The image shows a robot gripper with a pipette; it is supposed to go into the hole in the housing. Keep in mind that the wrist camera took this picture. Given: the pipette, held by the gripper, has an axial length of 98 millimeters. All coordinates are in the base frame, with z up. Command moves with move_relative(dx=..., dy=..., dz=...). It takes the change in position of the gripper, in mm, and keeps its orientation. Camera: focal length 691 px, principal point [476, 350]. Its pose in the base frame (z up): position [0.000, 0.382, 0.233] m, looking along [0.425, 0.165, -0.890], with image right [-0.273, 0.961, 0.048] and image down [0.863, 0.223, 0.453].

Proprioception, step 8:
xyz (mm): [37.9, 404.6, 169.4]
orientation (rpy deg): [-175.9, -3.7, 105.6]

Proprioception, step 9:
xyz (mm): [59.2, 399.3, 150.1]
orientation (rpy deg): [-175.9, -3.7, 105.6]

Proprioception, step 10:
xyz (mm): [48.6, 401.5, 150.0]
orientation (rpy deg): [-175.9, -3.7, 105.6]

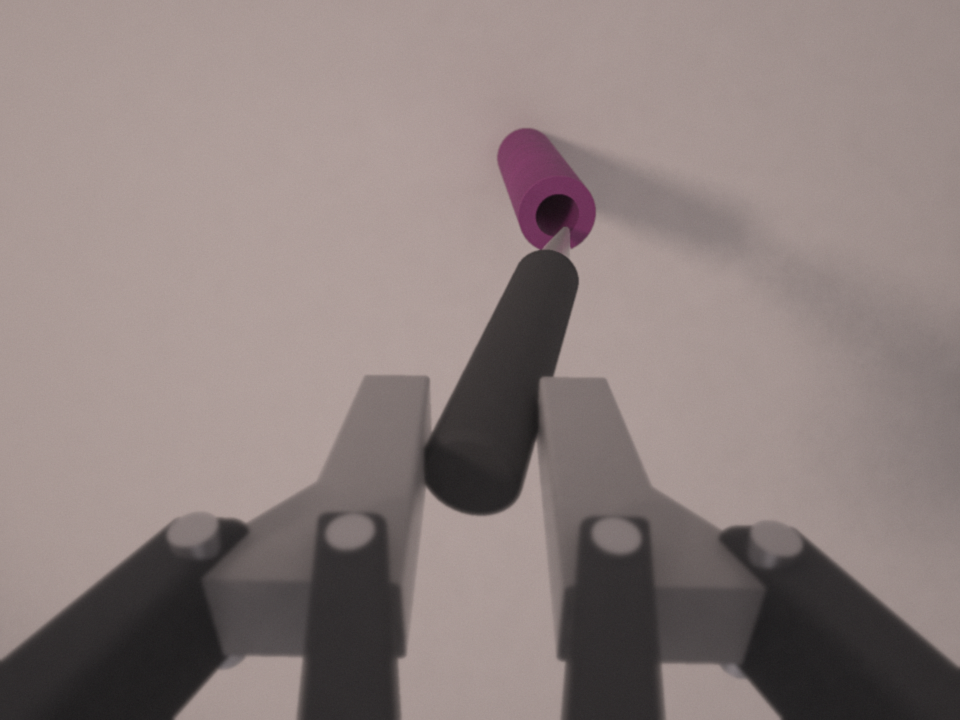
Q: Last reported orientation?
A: [-175.9, -3.7, 105.6]

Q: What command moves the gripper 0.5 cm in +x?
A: move_relative(dx=5.0, dy=0.0, dz=0.0)

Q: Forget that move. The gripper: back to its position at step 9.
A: move_relative(dx=10.6, dy=-2.2, dz=0.1)
